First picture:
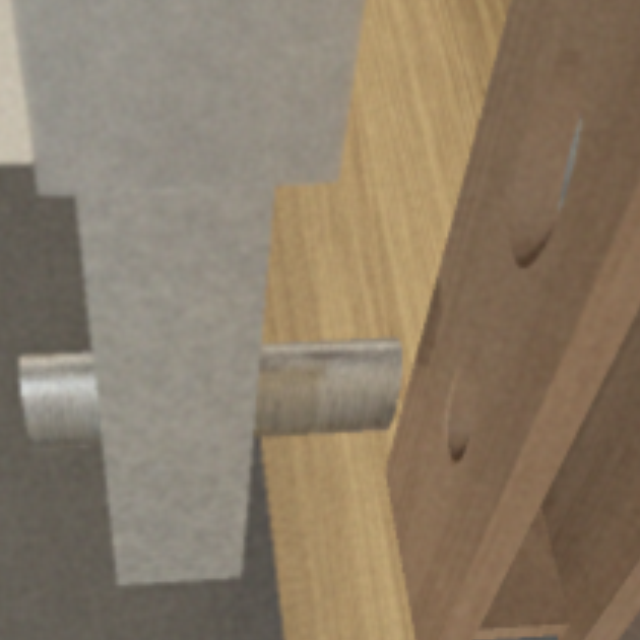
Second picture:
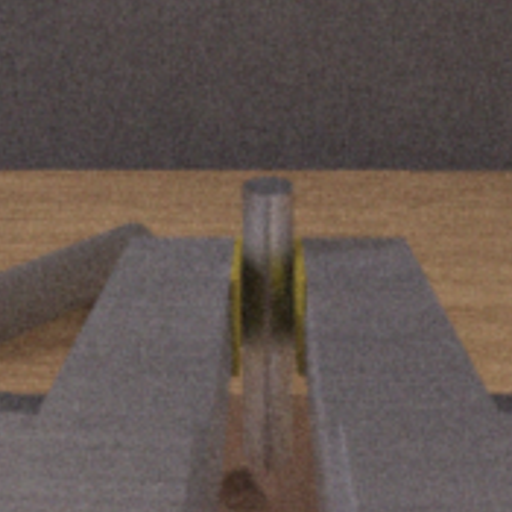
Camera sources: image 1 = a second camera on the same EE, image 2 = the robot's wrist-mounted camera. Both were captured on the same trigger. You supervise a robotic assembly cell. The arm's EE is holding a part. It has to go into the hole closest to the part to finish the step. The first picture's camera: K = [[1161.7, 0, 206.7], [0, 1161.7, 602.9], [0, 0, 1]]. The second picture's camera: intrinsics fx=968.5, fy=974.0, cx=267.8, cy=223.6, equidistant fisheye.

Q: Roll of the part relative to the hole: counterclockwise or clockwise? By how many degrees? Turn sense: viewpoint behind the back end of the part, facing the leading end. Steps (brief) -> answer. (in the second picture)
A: Across its leading end, its midline runs from [244, 450] to [292, 450]
Matched to the hole, that would run from [244, 450] to [292, 450]
So it's rolled about 0°
=> 0 degrees

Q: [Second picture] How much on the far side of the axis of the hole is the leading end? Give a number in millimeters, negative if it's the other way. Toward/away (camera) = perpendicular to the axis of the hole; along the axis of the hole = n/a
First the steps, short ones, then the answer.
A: The second picture: leading end at [268, 450], hole at [245, 488]
The first picture: leading end at [390, 385], hole at [459, 413]
Let g be the gap along the axis, d the offset away from the second picture's camera, and s the offset to the right in the second picture
s ≈ 3.1 mm
In the second picture it looks 5.2 mm out along the axis: 0.87 g + 0.48 d - 0.01 s = 5.2
In the first picture it looks -3.2 mm across the axis (down is positive): 0.6 d - 0.8 s = -3.2
Solving: g = 6.7 mm, d = -1.2 mm
=> -1.2

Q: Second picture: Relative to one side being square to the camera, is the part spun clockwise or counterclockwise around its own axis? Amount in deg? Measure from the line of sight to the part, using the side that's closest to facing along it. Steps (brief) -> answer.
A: Across its leading end, its midline runs from [244, 450] to [292, 450]
Square to the camera, that would run from [244, 450] to [292, 450]
So it's rolled about 0°
=> 0 degrees

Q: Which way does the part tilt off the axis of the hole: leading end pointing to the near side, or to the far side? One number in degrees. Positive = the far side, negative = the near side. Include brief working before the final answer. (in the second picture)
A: Leading end at [268, 450]
30 mm back along its center line: [268, 234]
If it were straight, that would be at [268, 234]
The difference has a component of 0.0 px to the far side
At about 1.94 px/mm, that's 0.0 / 1.94 = 0.0 mm
Its back end leans asin(0.0 / 30) = 0° that way
=> 0

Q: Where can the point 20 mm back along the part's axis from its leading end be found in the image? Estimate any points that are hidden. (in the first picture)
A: [192, 395]

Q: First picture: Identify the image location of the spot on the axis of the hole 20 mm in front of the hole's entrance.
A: [260, 424]

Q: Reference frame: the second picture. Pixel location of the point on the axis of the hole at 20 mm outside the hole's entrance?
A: [244, 355]

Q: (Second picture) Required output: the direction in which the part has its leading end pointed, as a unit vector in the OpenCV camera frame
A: [0.00, 0.97, 0.23]

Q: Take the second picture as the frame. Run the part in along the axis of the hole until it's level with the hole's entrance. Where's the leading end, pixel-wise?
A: [268, 492]

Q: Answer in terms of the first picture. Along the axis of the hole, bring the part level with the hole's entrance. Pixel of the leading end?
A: [455, 381]

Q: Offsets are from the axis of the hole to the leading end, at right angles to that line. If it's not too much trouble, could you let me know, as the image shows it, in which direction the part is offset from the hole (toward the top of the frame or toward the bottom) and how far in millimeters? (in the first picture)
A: Toward the top of the frame, 3.2 mm

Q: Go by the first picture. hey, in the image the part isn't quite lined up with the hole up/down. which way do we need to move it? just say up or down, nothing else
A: down
